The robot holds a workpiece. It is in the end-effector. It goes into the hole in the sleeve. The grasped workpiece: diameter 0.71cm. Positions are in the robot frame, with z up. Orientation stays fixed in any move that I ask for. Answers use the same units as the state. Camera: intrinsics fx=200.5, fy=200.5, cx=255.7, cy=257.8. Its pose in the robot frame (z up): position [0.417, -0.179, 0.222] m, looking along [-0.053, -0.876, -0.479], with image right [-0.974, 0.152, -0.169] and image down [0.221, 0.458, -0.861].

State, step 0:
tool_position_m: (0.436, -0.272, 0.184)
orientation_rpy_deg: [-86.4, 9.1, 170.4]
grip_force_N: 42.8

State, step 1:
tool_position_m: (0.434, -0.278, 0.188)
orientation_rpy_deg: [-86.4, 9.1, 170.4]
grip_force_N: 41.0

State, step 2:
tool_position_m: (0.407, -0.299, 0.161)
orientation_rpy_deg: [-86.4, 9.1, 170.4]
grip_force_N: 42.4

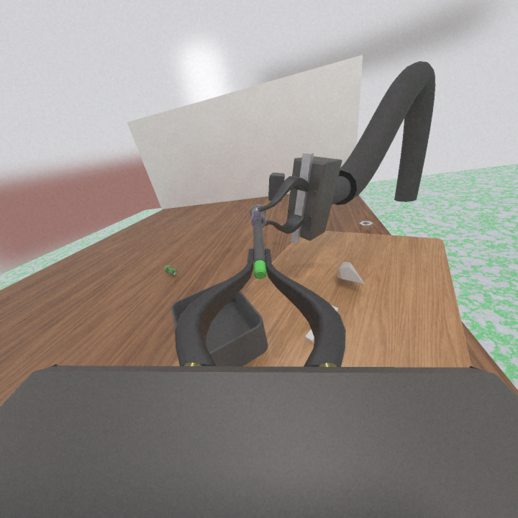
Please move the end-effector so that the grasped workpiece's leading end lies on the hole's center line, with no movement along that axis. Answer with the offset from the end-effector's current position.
(0.000, -0.001, -0.016)

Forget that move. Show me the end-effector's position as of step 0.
(0.436, -0.272, 0.184)

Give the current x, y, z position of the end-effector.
(0.407, -0.299, 0.161)

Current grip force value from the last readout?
42.4 N
